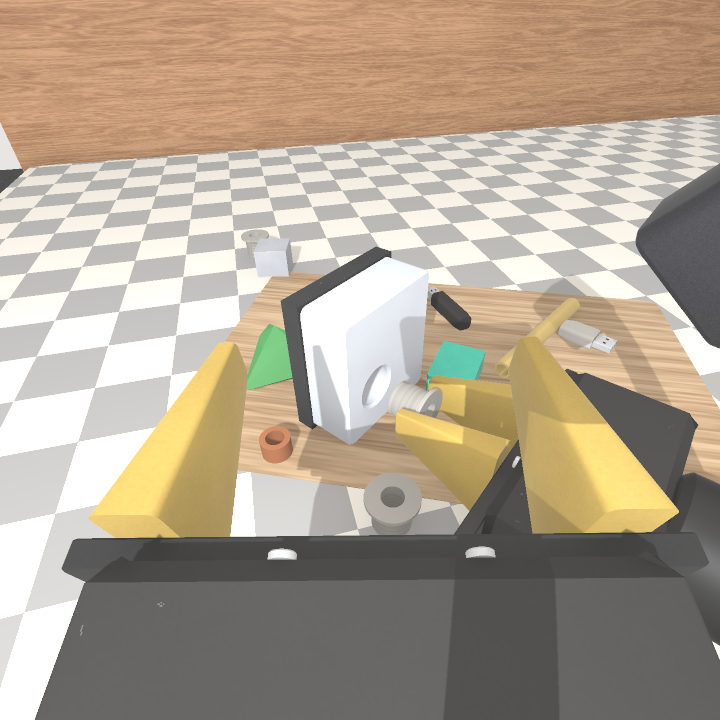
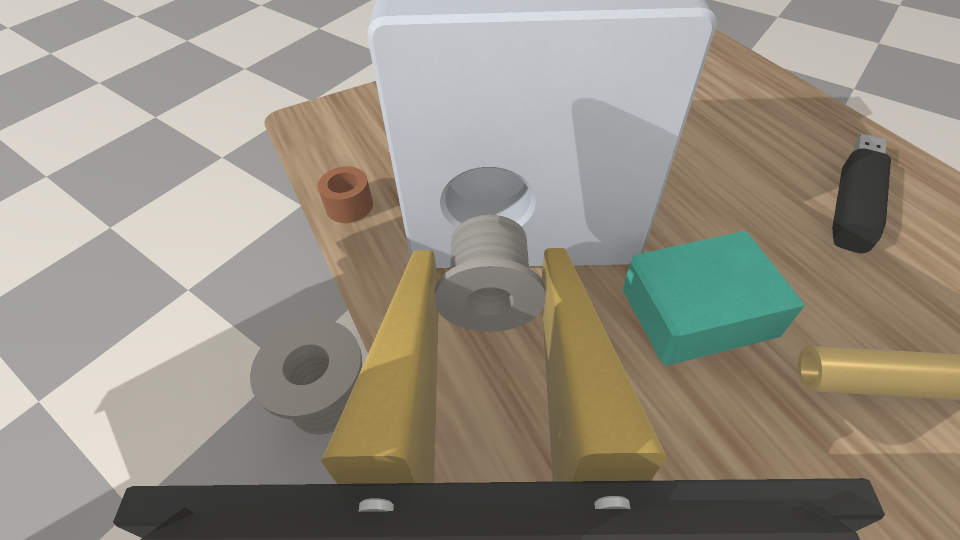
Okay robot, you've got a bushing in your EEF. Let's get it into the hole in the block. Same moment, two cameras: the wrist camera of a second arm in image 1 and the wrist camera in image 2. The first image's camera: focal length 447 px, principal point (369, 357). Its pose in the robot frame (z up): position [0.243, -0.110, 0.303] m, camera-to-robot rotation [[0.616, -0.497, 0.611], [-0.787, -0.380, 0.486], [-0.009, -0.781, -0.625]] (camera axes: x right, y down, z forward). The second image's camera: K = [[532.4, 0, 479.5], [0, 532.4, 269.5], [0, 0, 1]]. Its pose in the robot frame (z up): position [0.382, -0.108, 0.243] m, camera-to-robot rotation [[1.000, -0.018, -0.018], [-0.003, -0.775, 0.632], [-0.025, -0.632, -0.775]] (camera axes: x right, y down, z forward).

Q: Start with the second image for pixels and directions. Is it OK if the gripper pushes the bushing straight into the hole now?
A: Yes. It's lined up and straight, so slide it straight in.
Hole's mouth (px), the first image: (376, 386)
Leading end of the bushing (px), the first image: (398, 397)
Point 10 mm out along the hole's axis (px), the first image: (392, 394)
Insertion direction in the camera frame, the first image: [-0.79, -0.38, 0.49]
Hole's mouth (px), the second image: (487, 204)
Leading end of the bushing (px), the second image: (489, 241)
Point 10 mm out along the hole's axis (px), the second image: (488, 231)
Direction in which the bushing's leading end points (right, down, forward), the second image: [0.00, -0.78, 0.63]
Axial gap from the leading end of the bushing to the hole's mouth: 13.7 mm
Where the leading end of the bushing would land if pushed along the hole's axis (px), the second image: (488, 203)
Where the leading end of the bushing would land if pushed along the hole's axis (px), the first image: (377, 386)
